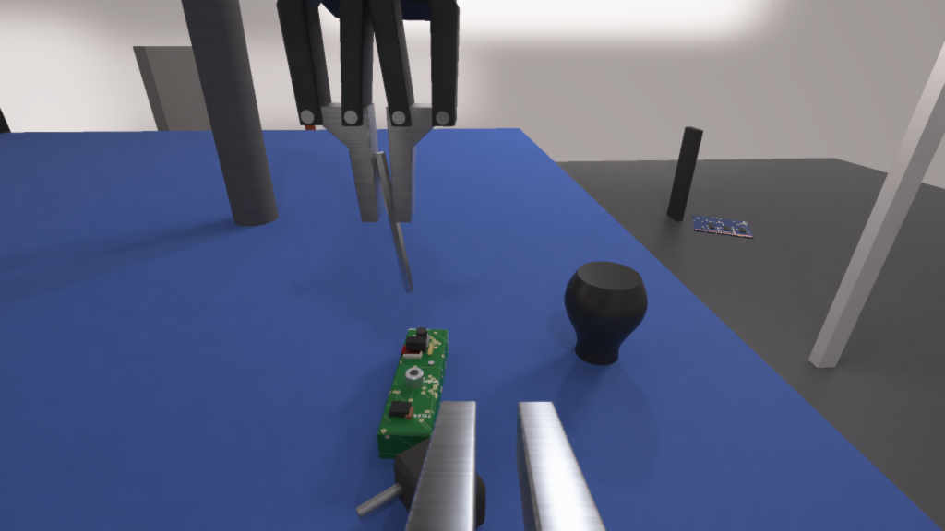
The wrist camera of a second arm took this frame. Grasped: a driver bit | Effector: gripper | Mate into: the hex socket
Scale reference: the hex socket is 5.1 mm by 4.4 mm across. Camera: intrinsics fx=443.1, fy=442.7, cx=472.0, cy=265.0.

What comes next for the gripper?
Swing the driver bit's upper end 7° to the right, pivoting on its tip. Shift the driver bit 1.3 mm away from the viewer. Then push it straight in.
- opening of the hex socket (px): (414, 372)
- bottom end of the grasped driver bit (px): (409, 291)
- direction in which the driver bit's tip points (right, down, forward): [0.13, 0.89, 0.43]
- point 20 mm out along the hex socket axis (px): (411, 338)
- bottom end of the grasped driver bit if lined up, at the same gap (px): (408, 289)
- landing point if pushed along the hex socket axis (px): (414, 374)
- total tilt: 8°
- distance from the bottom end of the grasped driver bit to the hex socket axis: 1.4 mm
